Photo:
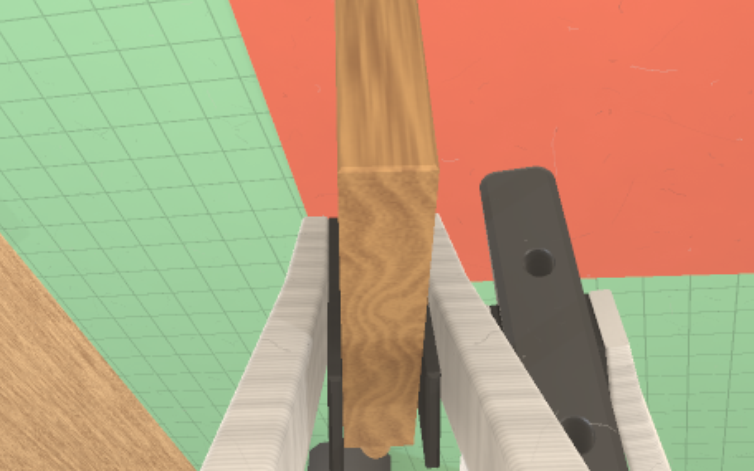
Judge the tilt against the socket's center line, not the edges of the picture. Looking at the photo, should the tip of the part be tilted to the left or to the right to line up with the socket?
To the right.
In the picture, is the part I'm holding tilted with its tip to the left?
Yes
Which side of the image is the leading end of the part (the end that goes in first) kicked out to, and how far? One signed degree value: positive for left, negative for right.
10°
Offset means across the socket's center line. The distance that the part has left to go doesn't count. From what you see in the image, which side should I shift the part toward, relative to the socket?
The right
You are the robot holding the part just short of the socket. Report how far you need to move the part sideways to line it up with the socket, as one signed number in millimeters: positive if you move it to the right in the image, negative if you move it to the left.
+32.1 mm
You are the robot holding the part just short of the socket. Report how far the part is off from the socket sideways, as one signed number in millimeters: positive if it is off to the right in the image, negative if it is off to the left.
-32.1 mm
